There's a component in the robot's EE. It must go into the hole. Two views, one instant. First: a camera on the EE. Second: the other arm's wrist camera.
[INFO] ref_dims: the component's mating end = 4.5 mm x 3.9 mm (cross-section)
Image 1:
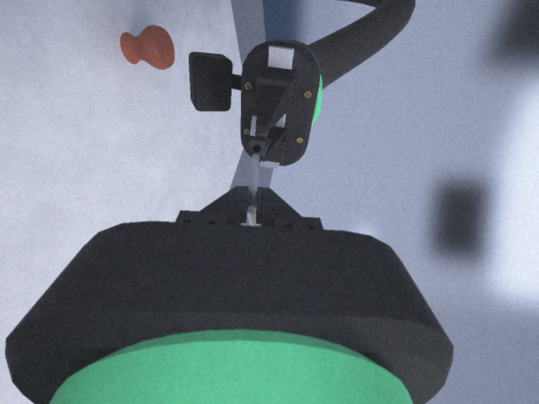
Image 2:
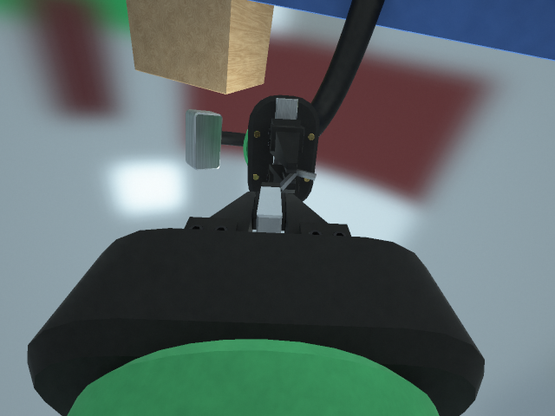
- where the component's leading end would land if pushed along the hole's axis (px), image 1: (255, 155)

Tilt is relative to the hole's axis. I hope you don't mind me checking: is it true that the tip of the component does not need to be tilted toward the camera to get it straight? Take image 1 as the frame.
Yes
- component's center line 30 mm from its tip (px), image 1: (252, 199)
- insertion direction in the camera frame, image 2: [0.01, 0.39, -0.92]
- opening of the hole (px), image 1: (256, 148)
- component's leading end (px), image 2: (278, 189)

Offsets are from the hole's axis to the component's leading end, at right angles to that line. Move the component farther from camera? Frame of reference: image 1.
No
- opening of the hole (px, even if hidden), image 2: (270, 190)
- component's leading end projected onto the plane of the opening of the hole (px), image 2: (278, 190)

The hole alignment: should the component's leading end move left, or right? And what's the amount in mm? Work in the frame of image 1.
right, 0.4 mm
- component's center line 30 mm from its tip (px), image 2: (293, 174)
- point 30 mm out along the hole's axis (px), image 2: (271, 174)
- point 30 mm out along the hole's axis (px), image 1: (255, 177)
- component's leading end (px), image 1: (255, 155)

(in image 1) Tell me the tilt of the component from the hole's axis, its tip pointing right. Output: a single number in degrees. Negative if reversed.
1

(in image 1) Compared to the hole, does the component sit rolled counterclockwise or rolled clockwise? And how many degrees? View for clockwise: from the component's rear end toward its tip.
Can't tell exactly from this view: somewhere between 13° clockwise and 15° counterclockwise. I'd look again from closer, or from another side.
